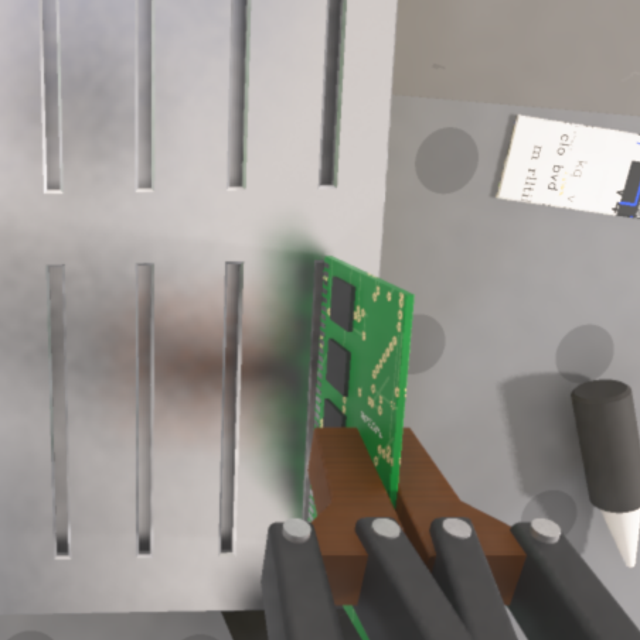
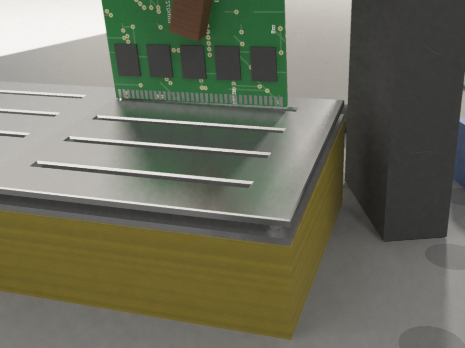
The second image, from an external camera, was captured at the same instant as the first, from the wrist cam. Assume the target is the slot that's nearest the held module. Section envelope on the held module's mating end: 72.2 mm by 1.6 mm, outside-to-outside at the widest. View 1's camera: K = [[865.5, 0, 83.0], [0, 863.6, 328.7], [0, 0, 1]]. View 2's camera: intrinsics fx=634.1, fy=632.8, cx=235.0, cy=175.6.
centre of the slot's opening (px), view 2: (204, 104)
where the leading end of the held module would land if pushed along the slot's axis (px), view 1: (317, 404)
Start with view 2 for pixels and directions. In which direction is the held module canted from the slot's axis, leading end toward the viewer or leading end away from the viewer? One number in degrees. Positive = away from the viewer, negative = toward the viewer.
-1
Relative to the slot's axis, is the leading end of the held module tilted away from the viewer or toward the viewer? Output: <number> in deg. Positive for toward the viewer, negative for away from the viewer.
1
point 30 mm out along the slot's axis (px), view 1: (355, 462)
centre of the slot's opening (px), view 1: (316, 413)
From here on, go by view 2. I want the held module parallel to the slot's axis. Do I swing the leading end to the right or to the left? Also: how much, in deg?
1 deg left
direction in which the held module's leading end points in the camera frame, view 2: [0.06, 0.90, 0.44]
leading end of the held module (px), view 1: (318, 405)
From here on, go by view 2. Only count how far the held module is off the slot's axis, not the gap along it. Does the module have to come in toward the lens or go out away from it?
in
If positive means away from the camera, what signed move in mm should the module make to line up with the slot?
-1.1 mm
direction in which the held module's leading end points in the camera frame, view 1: [-0.02, -0.22, 0.97]
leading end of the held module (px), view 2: (198, 101)
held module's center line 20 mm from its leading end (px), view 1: (344, 433)
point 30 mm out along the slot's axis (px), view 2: (198, 28)
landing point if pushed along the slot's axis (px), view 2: (198, 103)
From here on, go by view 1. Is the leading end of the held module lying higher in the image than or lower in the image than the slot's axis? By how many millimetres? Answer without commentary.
2.4 mm higher
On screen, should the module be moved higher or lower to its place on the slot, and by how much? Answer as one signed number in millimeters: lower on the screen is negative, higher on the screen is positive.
-2.4 mm
